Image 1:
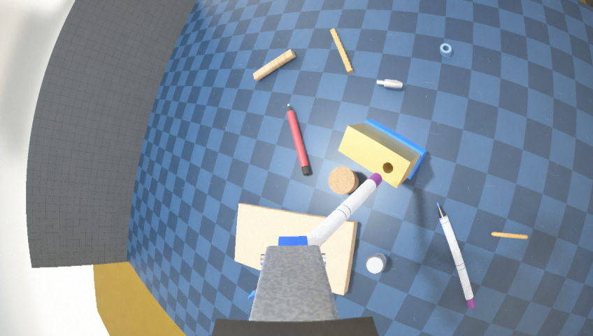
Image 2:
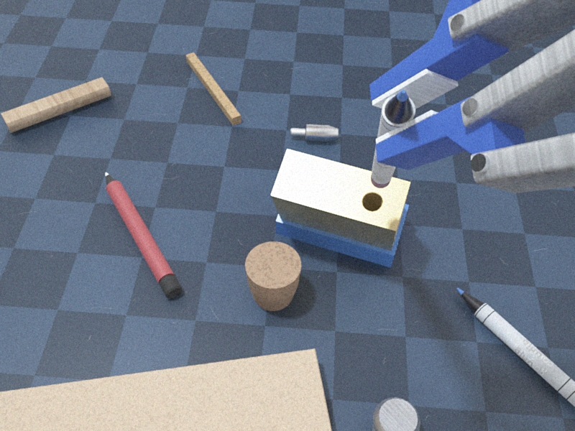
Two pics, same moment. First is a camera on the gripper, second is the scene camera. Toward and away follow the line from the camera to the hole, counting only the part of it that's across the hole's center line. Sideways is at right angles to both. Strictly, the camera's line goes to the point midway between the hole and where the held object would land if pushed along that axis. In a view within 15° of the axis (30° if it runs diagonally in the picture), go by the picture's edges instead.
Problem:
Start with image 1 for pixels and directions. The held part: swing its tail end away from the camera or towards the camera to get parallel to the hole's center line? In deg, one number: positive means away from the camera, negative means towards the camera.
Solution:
-7

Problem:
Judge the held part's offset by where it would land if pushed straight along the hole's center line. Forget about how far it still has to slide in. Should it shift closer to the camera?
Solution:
No

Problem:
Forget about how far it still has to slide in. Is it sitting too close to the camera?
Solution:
Yes

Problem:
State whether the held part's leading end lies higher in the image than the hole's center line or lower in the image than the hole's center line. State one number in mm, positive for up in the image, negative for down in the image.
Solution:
-2
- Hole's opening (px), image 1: (387, 168)
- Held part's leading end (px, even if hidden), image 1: (377, 177)
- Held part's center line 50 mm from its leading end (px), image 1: (345, 210)
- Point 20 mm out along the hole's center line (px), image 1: (379, 173)
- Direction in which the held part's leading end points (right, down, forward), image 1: [0.65, -0.40, 0.65]
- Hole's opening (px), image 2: (372, 201)
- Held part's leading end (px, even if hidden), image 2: (380, 178)
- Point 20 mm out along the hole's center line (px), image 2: (373, 189)
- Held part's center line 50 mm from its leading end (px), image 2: (386, 156)
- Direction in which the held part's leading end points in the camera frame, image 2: [0.11, 0.12, 0.99]
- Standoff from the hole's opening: 33 mm
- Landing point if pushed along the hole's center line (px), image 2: (378, 200)
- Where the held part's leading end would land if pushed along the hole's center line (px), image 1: (390, 168)

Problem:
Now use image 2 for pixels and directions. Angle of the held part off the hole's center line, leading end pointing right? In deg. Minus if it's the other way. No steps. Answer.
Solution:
-1

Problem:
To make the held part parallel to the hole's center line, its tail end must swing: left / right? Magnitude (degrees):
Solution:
Left, 1°
